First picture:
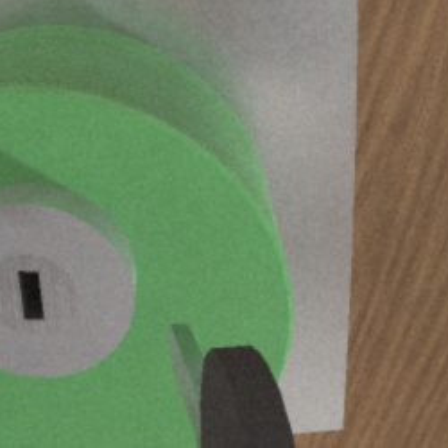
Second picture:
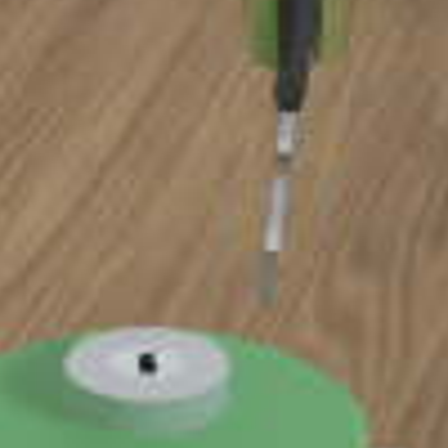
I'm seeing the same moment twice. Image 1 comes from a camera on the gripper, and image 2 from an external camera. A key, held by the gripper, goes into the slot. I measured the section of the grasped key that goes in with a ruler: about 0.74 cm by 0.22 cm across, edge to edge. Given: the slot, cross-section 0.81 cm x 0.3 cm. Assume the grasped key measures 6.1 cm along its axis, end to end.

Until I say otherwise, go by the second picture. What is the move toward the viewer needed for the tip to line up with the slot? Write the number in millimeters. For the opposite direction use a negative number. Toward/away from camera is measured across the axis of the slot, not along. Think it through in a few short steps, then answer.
The second picture: tip at (264, 304), slot at (147, 363)
The first picture: tip at (177, 344), slot at (31, 295)
Let g be the gap along the axis, d the offset away from the second picture's camera, and s the offset to the right in the second picture
s ≈ 20.4 mm
In the second picture it looks 10.3 mm out along the axis: 0.89 g + 0.45 d - 0.01 s = 10.3
In the first picture it looks 1.1 mm out along the axis: 0.54 g - 0.82 d - 0.21 s = 1.1
Solving: g = 11.3 mm, d = 0.9 mm
Answer: 0.9

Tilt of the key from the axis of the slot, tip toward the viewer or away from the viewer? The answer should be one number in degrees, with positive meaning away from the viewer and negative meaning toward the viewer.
-17

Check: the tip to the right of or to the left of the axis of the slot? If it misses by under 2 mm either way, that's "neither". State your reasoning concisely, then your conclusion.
Tip at (264, 304), slot at (147, 363)
Gap along the axis ≈ 11.4 mm
Pushed straight in, it lands at (262, 362)
Its miss has a component of 115.4 px to the right
Scale that way ≈ 5.67 px/mm
Offset = 115.4 / 5.67 = 20.4 mm
Answer: right

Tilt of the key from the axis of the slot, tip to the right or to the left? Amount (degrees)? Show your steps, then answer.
Tip at (264, 304)
50 mm back along its center line: (297, 14)
If it were straight, that would be at (271, 31)
The difference has a component of 27.7 px to the right
At about 5.95 px/mm, that's 27.7 / 5.95 = 4.7 mm
Its back end leans asin(4.7 / 50) = 5° that way, so its tip points to the left
Answer: left, 5°
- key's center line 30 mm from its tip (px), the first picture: (213, 435)
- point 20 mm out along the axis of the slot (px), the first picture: (8, 378)
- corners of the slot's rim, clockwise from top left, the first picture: (17, 270), (38, 270), (44, 319), (24, 319)
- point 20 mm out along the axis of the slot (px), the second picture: (147, 259)
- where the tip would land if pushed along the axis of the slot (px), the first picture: (176, 298)

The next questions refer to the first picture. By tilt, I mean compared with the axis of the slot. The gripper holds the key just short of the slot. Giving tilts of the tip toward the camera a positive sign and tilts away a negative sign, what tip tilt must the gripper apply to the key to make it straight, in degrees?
+17°

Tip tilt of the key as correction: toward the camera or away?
As correction, the tip should be tilted 17° toward the camera.
